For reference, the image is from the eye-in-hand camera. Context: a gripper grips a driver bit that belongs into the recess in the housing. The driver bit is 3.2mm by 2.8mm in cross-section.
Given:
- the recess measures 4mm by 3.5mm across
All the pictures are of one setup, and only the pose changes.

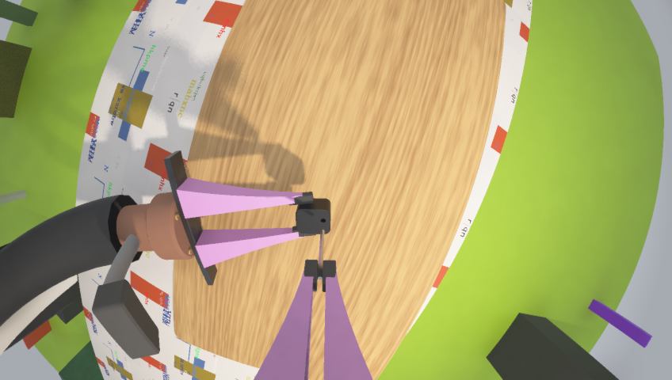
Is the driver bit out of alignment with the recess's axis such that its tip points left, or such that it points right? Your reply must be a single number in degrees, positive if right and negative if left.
0
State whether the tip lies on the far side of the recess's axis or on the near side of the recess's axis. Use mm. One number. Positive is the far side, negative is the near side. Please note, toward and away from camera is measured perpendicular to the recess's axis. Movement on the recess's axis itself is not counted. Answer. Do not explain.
0.0
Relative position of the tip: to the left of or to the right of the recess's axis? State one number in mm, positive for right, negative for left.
0.0
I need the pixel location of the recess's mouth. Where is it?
[323, 220]
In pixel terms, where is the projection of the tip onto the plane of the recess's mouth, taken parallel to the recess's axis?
[323, 220]

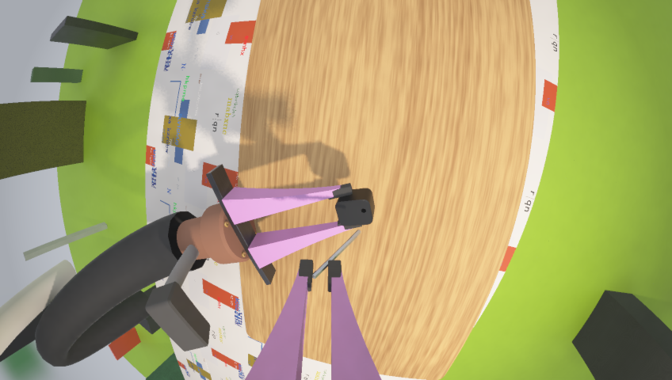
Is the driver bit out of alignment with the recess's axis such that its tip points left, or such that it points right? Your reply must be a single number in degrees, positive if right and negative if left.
+24
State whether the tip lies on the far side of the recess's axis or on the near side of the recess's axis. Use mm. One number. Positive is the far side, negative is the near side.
+3.2
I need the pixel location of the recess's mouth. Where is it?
[363, 210]
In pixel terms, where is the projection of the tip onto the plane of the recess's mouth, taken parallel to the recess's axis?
[363, 214]

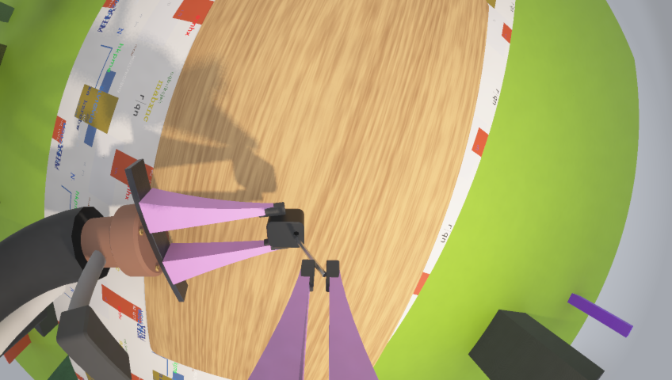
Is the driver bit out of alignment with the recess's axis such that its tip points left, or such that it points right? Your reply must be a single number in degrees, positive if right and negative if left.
-20
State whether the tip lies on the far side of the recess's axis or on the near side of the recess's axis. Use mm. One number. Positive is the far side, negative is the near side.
+3.9
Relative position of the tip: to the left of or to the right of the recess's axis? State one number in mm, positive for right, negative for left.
+0.2
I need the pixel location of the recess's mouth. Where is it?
[296, 233]
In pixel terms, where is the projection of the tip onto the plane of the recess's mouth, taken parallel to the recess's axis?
[296, 238]

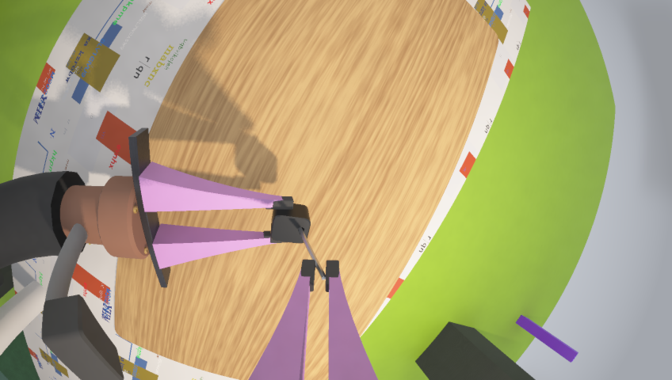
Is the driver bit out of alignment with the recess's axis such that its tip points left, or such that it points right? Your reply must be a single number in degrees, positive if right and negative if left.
-12
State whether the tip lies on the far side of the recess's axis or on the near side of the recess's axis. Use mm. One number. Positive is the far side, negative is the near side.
-1.6
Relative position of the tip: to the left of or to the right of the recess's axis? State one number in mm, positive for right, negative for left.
-1.4
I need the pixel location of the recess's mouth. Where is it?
[301, 229]
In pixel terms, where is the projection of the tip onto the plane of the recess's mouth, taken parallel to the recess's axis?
[299, 228]

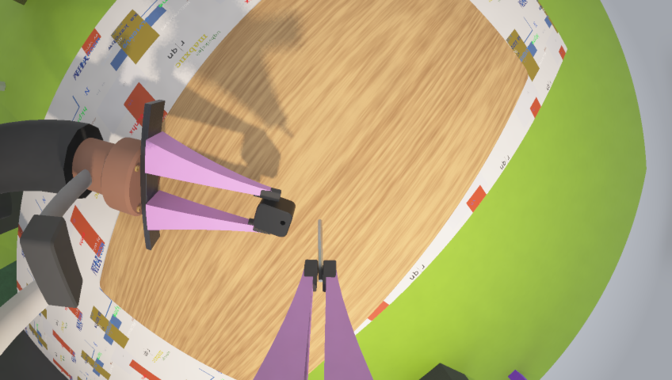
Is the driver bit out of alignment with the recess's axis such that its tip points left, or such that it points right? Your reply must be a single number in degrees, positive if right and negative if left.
-5
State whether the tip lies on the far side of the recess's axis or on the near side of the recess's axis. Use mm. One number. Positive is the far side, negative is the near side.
-10.6
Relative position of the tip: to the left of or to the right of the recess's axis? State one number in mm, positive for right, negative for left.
+25.5
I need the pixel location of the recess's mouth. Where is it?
[282, 223]
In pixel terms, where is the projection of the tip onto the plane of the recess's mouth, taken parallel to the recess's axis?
[320, 218]

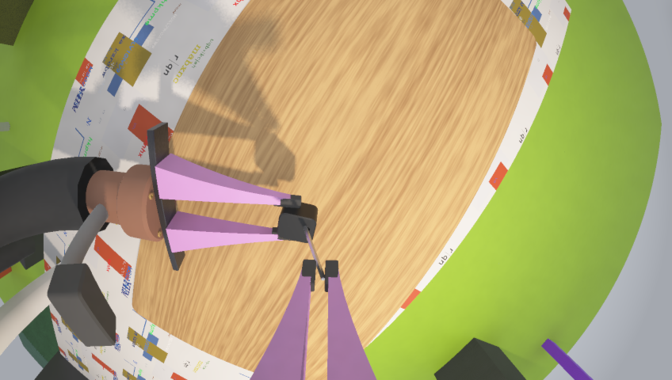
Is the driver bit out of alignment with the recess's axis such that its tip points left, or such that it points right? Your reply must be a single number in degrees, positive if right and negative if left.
-18
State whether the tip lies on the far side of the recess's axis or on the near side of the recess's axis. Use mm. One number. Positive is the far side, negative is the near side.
-2.2
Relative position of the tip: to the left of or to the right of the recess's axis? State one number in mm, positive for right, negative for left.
-1.7
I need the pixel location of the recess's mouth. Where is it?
[307, 229]
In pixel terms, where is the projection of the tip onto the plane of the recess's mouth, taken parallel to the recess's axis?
[305, 226]

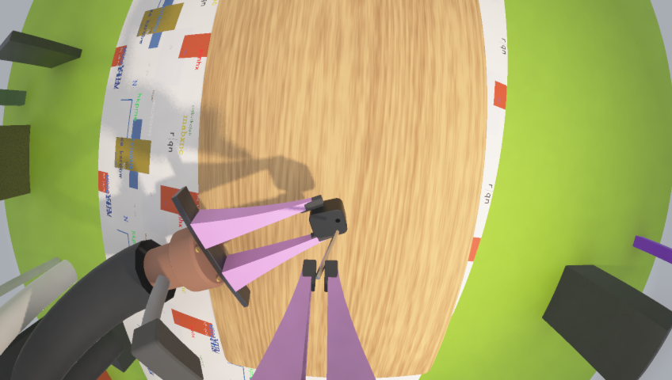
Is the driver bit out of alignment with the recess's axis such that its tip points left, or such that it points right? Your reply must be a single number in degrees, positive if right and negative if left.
+14
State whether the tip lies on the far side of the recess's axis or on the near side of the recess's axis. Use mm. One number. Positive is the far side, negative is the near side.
+0.9
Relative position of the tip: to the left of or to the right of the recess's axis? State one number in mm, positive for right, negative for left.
-0.8
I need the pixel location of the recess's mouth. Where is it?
[337, 220]
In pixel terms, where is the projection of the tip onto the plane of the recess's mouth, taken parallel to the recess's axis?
[336, 221]

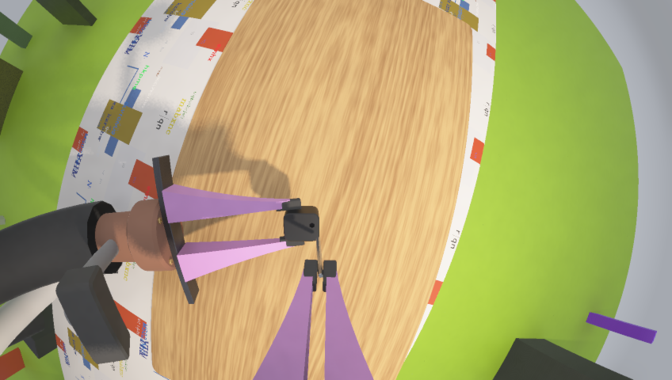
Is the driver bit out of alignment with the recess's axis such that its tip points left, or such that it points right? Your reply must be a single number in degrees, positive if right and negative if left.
0
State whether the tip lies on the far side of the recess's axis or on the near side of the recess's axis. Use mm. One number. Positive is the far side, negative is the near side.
+7.7
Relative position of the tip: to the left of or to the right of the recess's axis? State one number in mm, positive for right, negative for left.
+3.9
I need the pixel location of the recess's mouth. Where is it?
[311, 225]
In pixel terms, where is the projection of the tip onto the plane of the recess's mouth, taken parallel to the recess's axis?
[317, 234]
